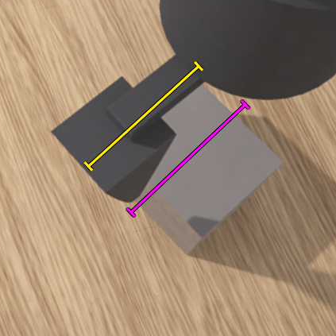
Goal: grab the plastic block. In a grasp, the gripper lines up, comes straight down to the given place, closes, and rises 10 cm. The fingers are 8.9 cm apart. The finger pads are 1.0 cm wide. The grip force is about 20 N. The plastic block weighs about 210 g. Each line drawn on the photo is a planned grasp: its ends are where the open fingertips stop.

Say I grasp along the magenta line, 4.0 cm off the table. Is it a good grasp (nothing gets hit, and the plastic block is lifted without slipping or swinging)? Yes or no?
Yes
